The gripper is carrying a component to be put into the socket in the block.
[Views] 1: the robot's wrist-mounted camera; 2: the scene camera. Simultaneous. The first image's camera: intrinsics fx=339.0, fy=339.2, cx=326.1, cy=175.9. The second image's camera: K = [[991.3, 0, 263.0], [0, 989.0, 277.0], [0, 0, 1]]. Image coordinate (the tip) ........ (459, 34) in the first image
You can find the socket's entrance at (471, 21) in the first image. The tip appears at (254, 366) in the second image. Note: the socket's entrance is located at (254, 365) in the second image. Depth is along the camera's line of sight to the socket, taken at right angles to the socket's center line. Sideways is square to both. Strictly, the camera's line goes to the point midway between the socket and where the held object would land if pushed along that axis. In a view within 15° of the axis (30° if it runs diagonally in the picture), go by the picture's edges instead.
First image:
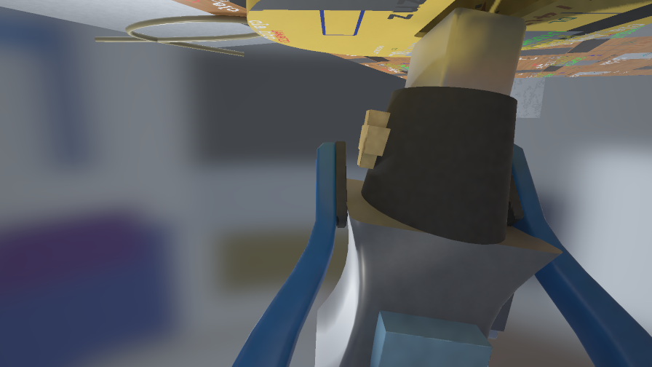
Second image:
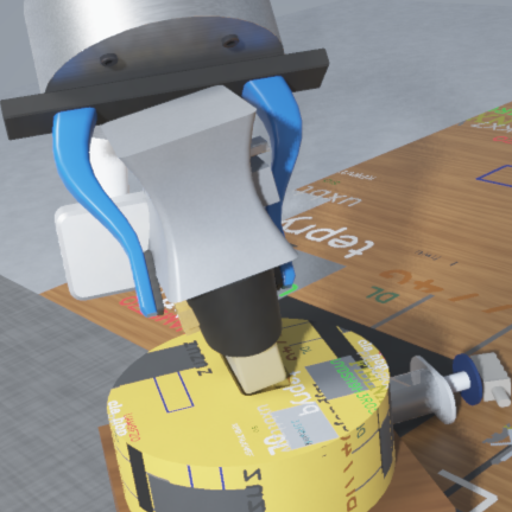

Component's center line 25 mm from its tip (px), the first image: (434, 154)
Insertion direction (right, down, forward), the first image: [0.01, -0.98, -0.20]
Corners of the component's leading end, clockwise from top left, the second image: (225, 354), (261, 340), (286, 379), (246, 394)
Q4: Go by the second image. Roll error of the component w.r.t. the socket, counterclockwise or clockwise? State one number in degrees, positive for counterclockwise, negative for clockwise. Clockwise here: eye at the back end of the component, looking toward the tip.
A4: -1
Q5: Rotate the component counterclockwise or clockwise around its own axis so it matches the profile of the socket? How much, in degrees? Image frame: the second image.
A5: 1 deg counterclockwise
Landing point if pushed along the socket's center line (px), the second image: (255, 371)
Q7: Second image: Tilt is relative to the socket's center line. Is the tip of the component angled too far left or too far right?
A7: Too far right
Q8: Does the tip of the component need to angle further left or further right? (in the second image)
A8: Further left
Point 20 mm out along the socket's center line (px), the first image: (461, 125)
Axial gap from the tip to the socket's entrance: 2 mm
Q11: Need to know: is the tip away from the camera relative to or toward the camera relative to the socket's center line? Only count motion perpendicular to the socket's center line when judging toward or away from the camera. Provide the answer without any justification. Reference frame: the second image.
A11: Toward
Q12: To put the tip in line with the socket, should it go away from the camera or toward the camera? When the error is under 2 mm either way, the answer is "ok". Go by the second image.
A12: Away
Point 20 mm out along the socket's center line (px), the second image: (246, 304)
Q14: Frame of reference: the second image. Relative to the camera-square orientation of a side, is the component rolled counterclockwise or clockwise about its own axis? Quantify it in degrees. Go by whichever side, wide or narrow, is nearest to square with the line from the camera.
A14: 6 deg counterclockwise
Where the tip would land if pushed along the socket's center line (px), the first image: (460, 25)
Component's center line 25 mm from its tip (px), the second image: (230, 291)
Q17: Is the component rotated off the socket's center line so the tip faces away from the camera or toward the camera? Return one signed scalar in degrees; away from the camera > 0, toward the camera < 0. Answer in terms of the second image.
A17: -1
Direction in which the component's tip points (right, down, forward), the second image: [0.27, 0.88, 0.39]
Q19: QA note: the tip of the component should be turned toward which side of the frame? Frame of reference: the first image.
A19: Left
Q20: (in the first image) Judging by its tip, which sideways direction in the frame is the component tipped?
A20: Right
